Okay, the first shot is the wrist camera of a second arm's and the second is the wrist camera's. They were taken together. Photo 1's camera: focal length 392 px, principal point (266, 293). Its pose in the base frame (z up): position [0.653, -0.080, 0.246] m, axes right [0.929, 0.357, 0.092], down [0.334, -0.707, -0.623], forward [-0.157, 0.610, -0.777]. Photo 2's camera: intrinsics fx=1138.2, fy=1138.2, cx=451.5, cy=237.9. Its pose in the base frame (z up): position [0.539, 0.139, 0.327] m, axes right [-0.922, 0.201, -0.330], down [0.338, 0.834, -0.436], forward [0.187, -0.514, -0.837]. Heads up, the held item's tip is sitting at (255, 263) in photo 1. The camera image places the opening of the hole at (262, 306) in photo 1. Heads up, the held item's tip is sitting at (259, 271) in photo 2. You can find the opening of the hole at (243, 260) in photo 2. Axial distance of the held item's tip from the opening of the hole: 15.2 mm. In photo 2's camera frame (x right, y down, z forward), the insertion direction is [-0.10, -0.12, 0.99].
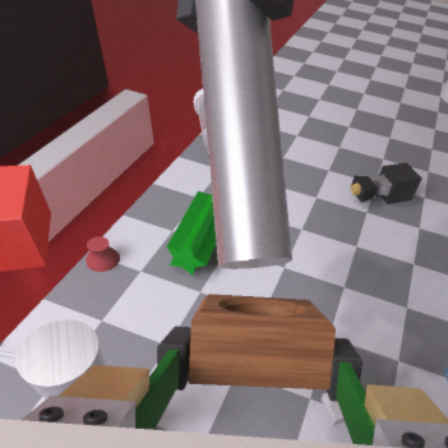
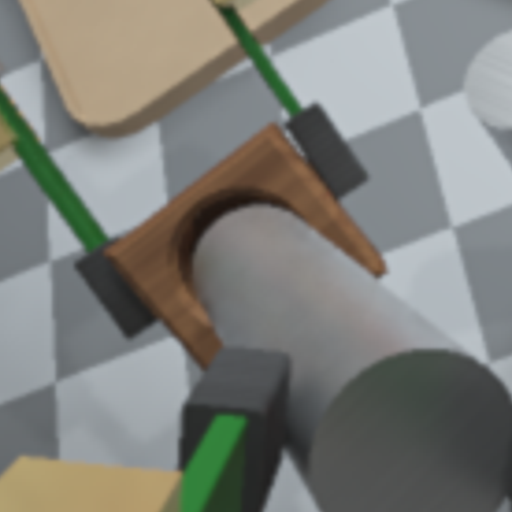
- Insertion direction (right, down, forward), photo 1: [-0.07, 0.99, 0.16]
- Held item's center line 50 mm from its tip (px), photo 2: (314, 335)
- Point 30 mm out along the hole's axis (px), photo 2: (230, 282)
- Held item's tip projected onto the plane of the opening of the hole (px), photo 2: (263, 261)
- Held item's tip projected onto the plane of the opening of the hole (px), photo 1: (252, 304)
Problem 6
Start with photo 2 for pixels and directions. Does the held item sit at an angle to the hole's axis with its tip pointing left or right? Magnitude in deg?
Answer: Left, 14.2 degrees
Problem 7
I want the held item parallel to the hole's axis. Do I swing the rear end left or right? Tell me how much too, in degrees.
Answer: Left, 14.2 degrees
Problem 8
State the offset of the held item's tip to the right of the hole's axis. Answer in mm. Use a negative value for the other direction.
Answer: 4
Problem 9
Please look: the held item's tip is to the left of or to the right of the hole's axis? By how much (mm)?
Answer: Right, 4 mm
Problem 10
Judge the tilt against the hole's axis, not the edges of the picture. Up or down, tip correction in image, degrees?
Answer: Down 4.4°
